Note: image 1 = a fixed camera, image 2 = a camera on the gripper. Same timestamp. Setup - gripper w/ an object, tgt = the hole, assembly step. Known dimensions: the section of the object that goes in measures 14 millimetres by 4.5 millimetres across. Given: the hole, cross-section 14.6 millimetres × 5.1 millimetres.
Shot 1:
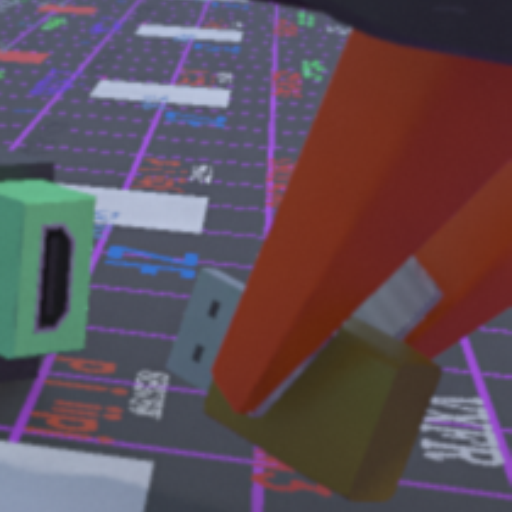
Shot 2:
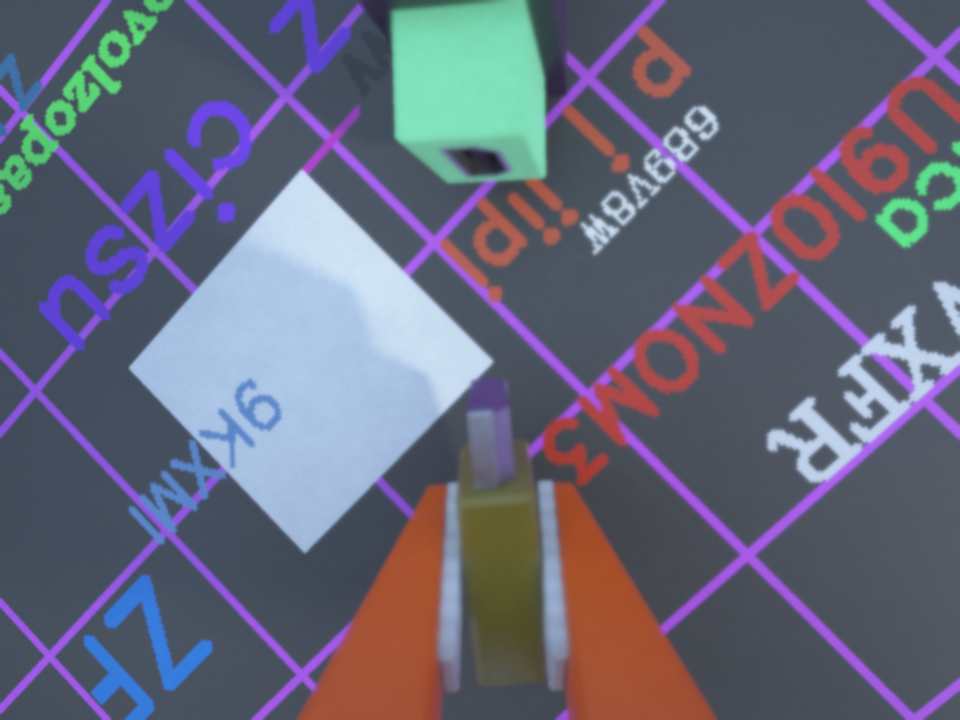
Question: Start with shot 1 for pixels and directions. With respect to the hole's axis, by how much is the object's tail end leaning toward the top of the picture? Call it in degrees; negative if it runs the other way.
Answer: -9
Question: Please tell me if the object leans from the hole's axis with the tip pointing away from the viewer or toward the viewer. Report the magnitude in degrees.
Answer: 6 degrees toward
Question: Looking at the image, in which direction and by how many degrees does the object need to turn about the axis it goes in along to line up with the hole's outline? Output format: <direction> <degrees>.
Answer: counterclockwise 9
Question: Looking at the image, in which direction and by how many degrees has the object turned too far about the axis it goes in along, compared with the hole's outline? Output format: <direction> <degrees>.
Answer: clockwise 9
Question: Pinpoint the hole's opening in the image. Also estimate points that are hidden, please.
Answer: (55, 277)
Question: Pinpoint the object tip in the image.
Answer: (194, 318)
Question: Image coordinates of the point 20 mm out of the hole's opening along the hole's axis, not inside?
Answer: (155, 312)
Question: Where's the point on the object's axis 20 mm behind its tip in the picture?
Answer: (313, 387)
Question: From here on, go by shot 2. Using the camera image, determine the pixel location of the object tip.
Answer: (488, 393)
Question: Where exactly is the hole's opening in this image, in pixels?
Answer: (480, 162)
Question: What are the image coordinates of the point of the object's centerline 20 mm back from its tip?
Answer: (502, 549)
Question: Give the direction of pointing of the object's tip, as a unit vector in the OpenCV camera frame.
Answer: [-0.08, -0.97, -0.24]
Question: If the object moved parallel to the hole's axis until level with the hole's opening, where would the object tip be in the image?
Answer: (483, 161)
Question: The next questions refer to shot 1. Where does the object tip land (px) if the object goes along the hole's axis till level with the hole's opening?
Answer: (58, 272)
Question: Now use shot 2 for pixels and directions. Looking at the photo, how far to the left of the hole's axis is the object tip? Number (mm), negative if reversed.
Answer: -0.4
